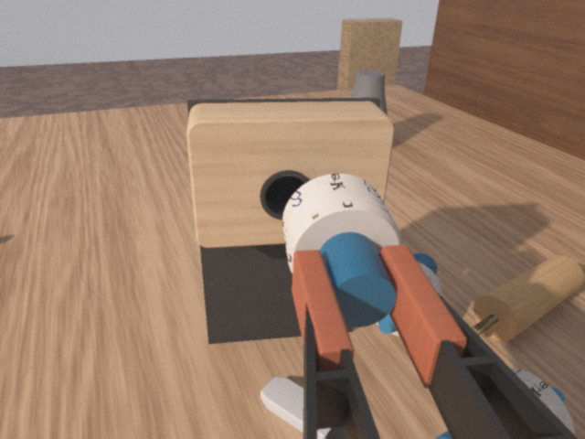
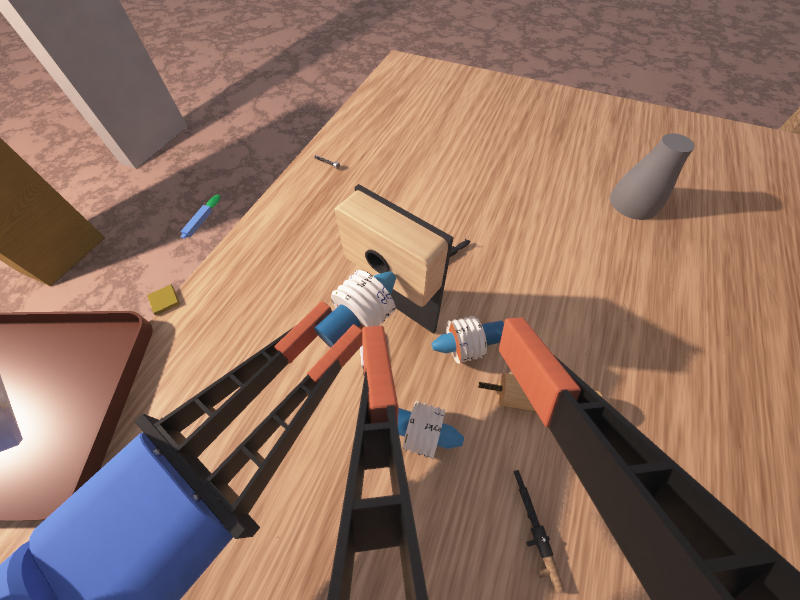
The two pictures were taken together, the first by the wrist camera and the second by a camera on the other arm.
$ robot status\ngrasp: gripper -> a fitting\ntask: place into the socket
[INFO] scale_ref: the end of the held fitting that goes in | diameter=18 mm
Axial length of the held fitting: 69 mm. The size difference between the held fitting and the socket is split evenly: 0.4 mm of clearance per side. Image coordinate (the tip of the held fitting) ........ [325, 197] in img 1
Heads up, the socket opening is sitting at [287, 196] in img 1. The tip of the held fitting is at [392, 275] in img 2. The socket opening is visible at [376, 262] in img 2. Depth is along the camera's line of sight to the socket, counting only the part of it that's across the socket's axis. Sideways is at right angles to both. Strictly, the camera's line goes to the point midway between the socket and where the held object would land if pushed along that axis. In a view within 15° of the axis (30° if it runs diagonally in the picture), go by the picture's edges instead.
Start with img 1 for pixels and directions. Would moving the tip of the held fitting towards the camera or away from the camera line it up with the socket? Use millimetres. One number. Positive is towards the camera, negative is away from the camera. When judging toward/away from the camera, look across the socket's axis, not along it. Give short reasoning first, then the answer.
Img 1: tip at [325, 197], socket at [287, 196]
Img 2: tip at [392, 275], socket at [376, 262]
Let g be the gap along the axis, d the offset away from img 1's camera, and s the offset to the right in img 1
s ≈ 15.3 mm
In img 1 it looks 5.0 mm out along the axis: 0.47 g + 0.88 d - 0.07 s = 5.0
In img 2 it looks -2.3 mm out along the axis: 0.9 g + 0.29 d - 0.33 s = -2.3
Solving: g = 1.0 mm, d = 6.4 mm
=> 6.4

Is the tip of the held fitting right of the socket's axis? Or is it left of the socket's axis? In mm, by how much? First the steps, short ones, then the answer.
Tip at [325, 197], socket at [287, 196]
Gap along the axis ≈ 0.9 mm
Pushed straight in, it lands at [325, 196]
Its miss has a component of 35.5 px right
Scale that way ≈ 2.32 px/mm
Offset = 35.5 / 2.32 = 15.3 mm
=> Right, 15.3 mm

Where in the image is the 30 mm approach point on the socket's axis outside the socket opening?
[298, 233]

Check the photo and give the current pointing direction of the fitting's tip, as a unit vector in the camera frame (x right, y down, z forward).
[-0.10, -0.50, 0.86]

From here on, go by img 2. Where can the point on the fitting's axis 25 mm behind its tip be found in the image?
[369, 296]

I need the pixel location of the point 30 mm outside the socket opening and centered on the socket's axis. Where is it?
[349, 288]

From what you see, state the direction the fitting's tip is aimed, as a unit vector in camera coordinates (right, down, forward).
[0.65, -0.65, 0.39]

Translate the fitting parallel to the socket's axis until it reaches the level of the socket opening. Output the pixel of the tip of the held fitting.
[393, 274]
